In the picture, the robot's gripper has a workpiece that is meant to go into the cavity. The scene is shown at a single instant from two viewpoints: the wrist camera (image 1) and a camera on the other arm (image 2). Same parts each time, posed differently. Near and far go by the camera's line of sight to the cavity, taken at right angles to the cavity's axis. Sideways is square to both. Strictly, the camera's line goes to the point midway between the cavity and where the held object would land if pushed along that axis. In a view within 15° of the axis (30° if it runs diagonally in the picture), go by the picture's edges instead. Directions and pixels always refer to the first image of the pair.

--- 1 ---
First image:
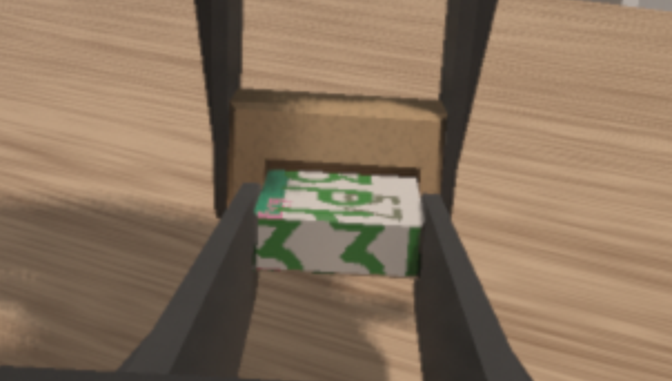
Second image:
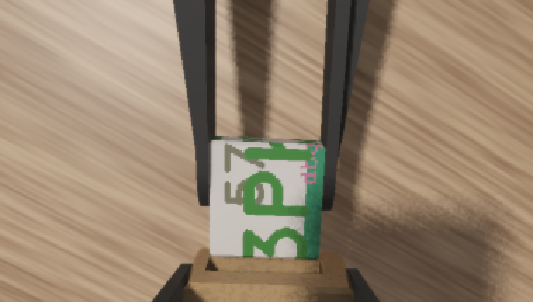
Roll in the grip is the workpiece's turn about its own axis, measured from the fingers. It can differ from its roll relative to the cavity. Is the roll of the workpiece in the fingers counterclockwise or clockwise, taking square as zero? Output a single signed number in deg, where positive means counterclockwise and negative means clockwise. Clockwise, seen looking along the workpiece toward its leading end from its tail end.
0
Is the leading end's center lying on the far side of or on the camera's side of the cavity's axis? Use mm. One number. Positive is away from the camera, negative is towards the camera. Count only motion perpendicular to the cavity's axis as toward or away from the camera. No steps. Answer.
0.0
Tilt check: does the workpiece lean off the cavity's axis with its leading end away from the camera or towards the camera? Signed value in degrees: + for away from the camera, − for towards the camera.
0
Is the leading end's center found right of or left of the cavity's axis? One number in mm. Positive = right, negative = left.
0.0

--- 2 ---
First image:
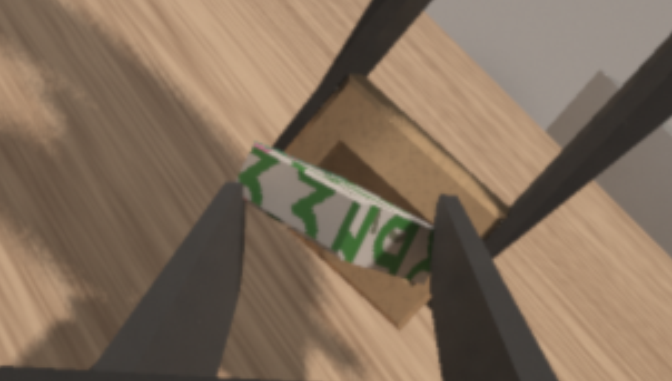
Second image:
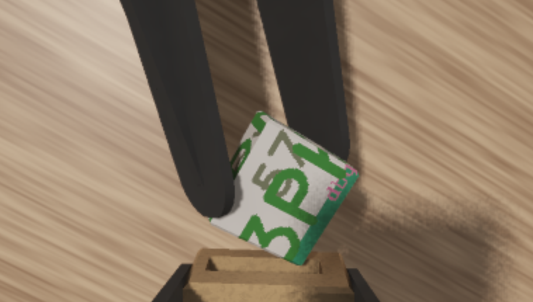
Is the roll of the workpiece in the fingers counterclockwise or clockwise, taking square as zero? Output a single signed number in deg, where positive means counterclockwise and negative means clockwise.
-28
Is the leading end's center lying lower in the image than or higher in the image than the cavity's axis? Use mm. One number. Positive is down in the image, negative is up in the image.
2.1
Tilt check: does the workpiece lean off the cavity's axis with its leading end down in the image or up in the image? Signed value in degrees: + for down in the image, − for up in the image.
18
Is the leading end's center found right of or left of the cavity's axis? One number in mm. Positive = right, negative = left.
2.6

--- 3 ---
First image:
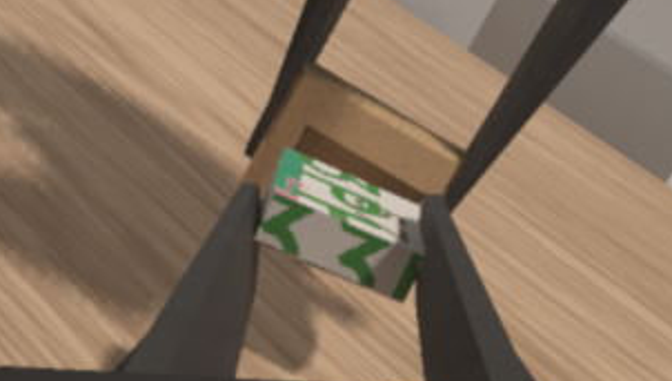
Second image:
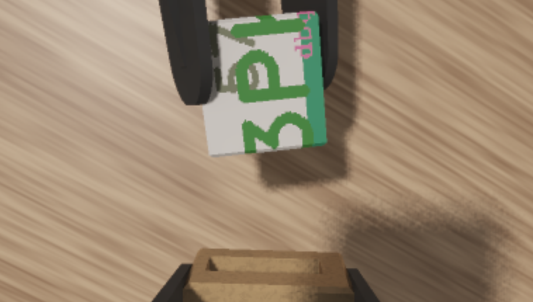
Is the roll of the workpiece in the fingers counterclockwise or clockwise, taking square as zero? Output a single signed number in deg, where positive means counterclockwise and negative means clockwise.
-21
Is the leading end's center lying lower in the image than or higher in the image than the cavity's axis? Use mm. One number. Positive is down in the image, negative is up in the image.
-2.5
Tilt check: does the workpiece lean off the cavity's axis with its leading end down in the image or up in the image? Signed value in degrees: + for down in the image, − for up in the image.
-4
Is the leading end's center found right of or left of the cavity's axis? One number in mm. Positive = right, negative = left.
1.5

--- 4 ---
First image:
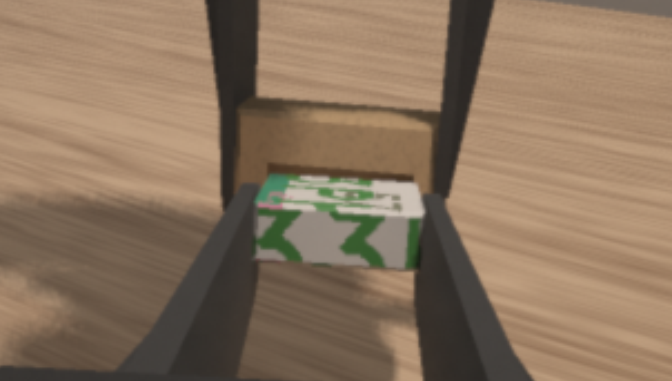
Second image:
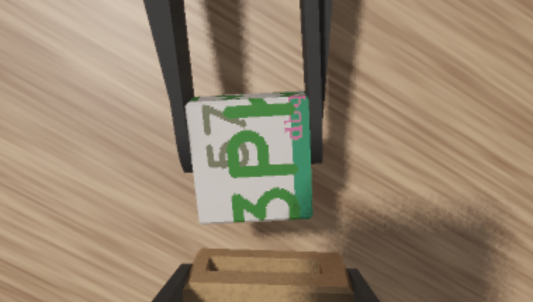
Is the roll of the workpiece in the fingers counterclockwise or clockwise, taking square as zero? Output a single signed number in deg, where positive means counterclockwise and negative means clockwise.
0
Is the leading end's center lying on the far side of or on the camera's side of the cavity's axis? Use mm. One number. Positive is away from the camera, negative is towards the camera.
-3.2
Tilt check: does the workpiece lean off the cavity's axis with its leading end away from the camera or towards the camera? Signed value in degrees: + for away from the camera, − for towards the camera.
6
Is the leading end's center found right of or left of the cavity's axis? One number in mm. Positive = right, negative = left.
1.0

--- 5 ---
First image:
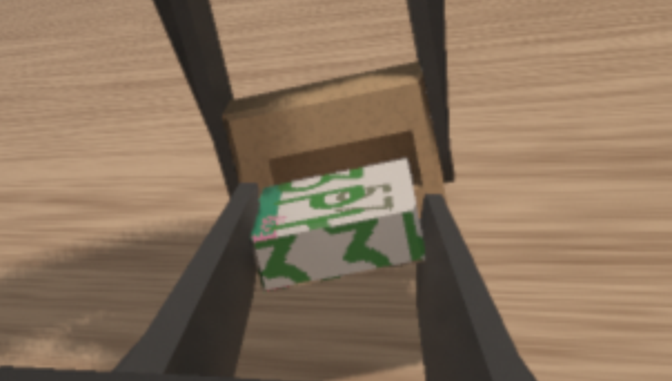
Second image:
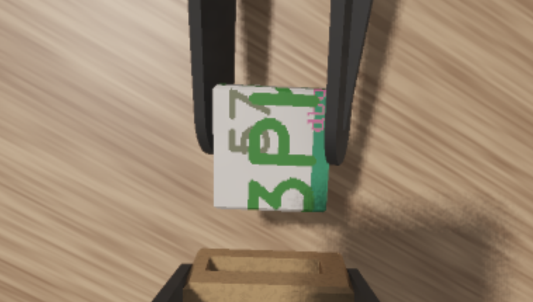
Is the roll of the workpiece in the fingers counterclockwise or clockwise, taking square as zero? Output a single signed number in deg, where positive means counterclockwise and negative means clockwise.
15
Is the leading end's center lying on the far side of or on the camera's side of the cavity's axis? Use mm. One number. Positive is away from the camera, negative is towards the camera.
0.3
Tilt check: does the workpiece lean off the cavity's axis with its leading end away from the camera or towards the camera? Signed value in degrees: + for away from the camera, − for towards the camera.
0
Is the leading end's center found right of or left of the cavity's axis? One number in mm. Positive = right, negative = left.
-1.0
